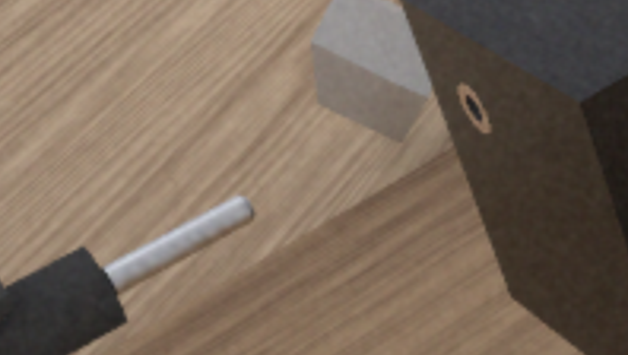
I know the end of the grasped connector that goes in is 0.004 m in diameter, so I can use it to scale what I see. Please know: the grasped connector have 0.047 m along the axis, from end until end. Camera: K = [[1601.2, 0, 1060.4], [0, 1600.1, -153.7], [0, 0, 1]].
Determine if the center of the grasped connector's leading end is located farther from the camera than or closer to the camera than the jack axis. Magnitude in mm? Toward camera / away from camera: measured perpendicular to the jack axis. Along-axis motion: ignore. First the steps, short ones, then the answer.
Tip at (249, 205), jack at (474, 108)
Gap along the axis ≈ 28.7 mm
Pushed straight in, it lands at (451, 96)
Its miss has a component of 13.8 px farther from the camera
Scale that way ≈ 2.13 px/mm
Offset = 13.8 / 2.13 = 6.5 mm
Answer: farther, 6.5 mm
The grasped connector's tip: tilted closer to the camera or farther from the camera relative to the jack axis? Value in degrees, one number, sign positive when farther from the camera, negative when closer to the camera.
0
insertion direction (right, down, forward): [0.68, -0.40, 0.62]
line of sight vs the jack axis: 74°
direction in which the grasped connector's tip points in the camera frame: [0.68, -0.40, 0.62]
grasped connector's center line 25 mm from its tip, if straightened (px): (44, 317)
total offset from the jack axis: 7.1 mm
